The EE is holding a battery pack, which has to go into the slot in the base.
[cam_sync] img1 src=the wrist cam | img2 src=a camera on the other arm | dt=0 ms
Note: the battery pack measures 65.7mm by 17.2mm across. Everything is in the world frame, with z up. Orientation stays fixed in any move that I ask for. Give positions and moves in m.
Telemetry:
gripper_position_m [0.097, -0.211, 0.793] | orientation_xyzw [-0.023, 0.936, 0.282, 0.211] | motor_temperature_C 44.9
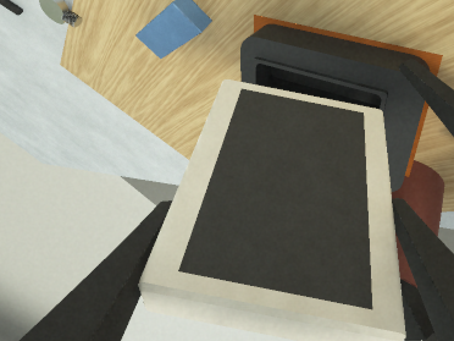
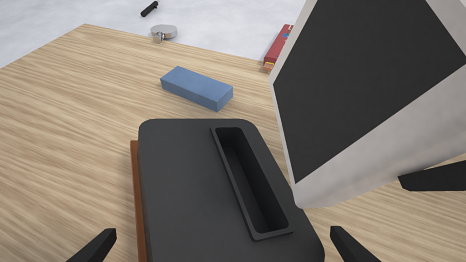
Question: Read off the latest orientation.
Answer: [-0.023, 0.936, 0.282, 0.211]

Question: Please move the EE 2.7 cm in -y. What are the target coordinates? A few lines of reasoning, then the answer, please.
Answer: Now at [0.097, -0.211, 0.793]
Move by [0.000, -0.027, 0.000]
x: 0.097 + 0.000 = 0.097
y: -0.211 - 0.027 = -0.238
z: 0.793 + 0.000 = 0.793
Final answer: [0.097, -0.238, 0.793]
